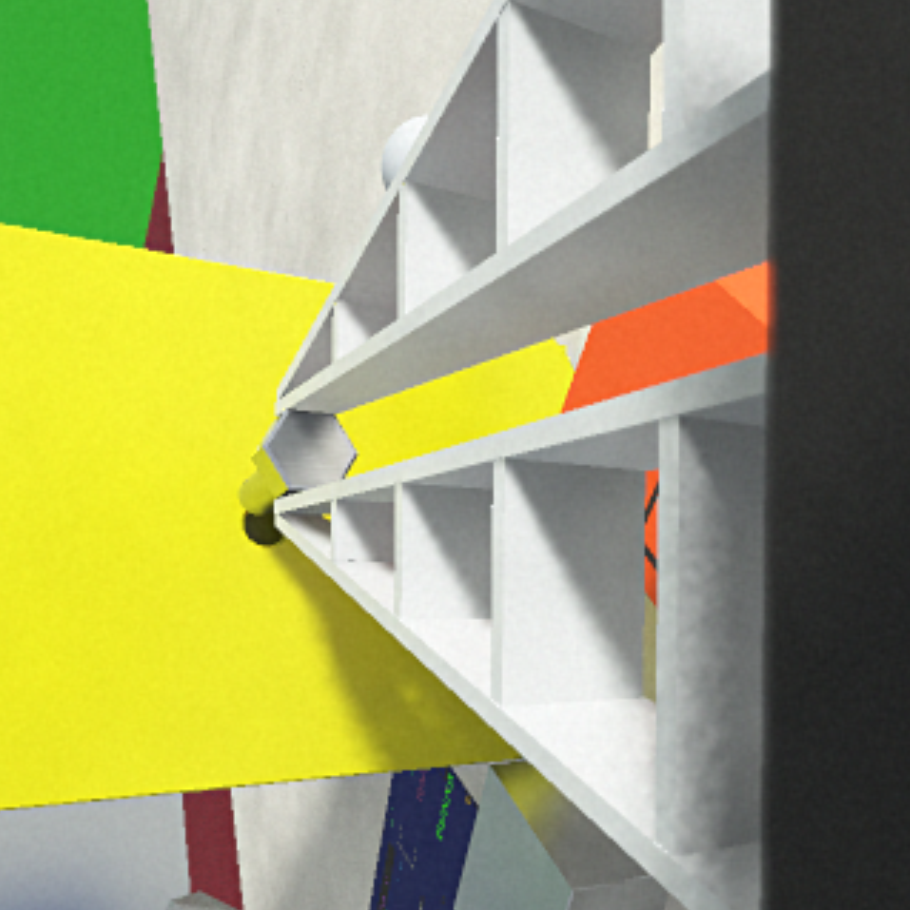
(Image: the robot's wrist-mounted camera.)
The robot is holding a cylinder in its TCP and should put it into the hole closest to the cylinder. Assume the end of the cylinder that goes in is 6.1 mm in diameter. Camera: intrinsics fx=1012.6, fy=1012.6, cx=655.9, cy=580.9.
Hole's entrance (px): (266, 525)
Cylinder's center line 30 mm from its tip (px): (312, 449)
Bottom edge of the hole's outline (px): (265, 545)
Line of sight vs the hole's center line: 15°
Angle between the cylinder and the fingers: 8°
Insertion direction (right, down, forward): [-0.57, 0.04, 0.82]
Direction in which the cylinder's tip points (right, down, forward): [-0.56, 0.14, 0.82]
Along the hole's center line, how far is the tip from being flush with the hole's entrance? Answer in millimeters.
Hard to tell when looking along the axis: probably 0 to 8 mm. A look from the side would help.
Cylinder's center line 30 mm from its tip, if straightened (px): (314, 470)
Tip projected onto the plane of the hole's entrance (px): (251, 499)
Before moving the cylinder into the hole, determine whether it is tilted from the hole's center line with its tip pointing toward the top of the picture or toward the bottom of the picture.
Down
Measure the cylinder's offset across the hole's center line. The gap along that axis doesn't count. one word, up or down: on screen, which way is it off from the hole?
up
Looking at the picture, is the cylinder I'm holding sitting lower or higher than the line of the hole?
higher
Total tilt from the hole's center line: 5°
